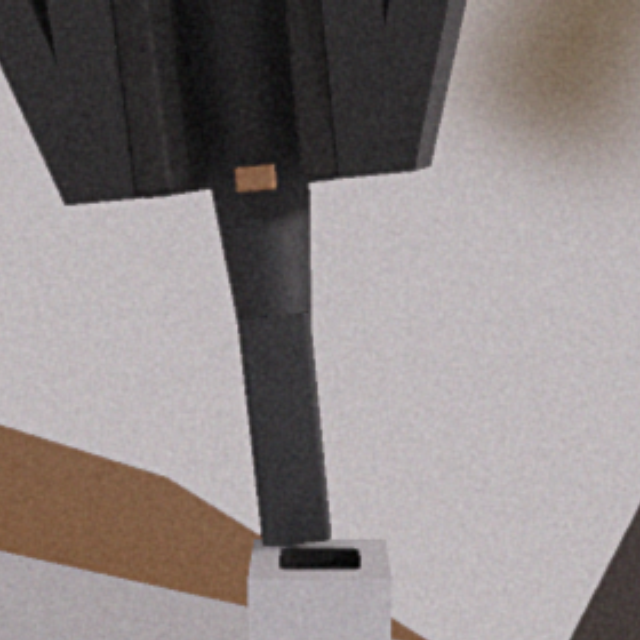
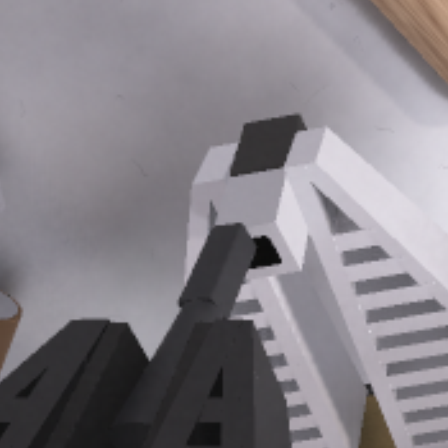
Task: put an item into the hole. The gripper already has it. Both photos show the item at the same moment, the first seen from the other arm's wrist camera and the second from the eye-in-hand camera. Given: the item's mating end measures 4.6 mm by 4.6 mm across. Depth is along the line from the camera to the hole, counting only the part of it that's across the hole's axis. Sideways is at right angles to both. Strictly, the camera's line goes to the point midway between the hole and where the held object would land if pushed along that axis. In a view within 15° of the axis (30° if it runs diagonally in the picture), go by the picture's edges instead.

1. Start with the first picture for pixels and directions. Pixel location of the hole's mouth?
(320, 558)
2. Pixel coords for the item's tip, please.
(297, 535)
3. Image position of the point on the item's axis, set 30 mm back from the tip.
(247, 57)
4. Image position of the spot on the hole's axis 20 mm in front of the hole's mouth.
(320, 239)
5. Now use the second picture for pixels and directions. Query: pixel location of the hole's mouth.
(257, 252)
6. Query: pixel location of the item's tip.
(234, 237)
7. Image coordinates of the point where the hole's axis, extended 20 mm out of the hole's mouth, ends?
(233, 357)
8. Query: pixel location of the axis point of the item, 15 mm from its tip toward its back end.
(202, 314)
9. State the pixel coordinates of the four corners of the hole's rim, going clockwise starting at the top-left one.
(230, 241), (268, 234), (284, 263), (247, 269)
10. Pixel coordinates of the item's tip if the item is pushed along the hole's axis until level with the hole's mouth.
(235, 234)
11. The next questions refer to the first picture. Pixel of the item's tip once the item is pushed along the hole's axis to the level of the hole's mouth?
(297, 543)
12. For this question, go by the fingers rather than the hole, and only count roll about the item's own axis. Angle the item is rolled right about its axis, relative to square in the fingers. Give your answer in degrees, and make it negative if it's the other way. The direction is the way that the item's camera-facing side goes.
9
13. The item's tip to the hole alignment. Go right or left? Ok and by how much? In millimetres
right, 1.5 mm
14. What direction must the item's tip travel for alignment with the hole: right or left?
right
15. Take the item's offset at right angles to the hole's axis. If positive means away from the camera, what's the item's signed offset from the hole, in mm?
+3.6 mm
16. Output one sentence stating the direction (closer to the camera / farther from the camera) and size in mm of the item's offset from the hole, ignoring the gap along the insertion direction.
The item is 3.6 mm farther from the camera.
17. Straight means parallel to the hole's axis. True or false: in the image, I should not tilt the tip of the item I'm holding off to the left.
False
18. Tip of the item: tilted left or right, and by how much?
Right by 5°
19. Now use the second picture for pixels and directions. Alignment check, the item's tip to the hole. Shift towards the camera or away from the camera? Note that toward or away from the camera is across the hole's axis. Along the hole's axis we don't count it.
away
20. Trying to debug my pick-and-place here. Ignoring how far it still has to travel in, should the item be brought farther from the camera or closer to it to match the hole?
Farther
